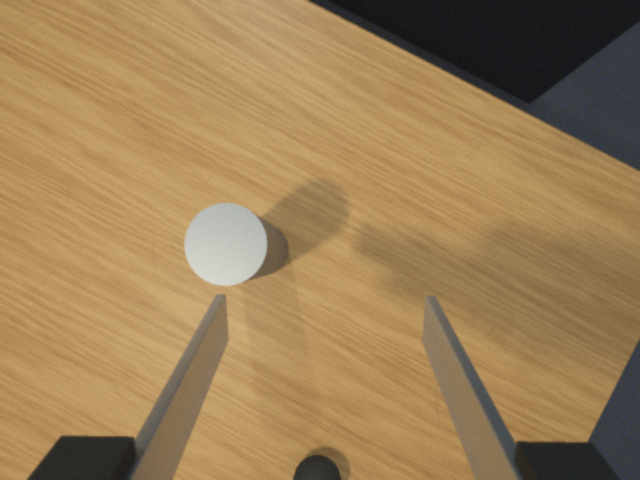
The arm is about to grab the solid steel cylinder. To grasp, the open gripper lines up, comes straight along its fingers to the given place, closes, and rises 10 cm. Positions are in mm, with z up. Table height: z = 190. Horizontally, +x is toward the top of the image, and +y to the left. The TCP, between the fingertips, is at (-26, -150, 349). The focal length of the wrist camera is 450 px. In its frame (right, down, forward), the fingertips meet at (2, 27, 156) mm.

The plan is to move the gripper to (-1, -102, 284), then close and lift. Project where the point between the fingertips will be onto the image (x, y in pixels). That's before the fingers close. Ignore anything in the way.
(228, 250)

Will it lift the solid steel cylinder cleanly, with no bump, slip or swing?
Yes.
